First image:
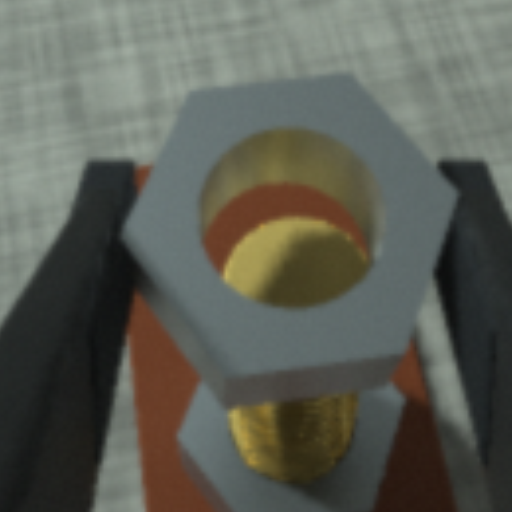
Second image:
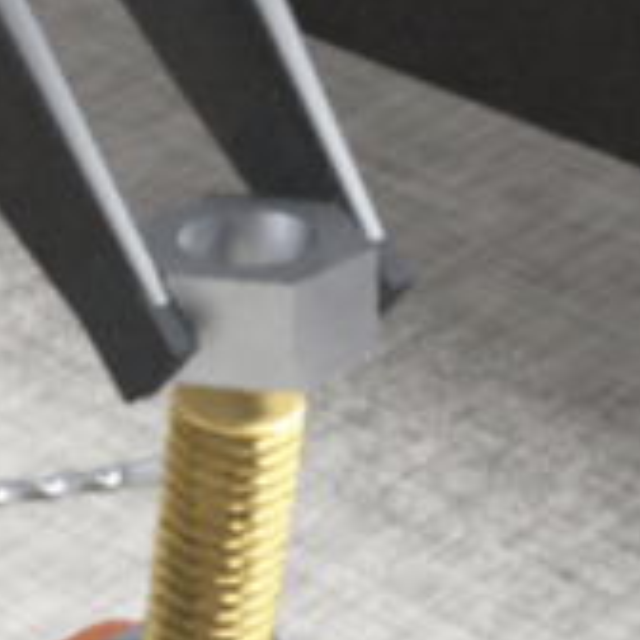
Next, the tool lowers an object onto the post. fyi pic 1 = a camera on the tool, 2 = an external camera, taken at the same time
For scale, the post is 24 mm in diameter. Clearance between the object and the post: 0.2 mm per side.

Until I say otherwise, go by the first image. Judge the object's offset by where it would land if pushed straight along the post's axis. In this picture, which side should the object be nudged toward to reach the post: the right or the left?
It should be nudged toward the right.
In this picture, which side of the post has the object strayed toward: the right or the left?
It has strayed toward the left.
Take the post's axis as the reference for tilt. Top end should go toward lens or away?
away
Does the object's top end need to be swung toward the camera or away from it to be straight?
The top end needs to be swung away from the camera.
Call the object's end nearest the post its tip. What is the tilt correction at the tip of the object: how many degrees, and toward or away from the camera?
8° toward the camera
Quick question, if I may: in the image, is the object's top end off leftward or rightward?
It is off 2° rightward.
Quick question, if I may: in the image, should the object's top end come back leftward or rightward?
It should come back 2° leftward.
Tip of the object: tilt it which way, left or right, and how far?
2° to the right
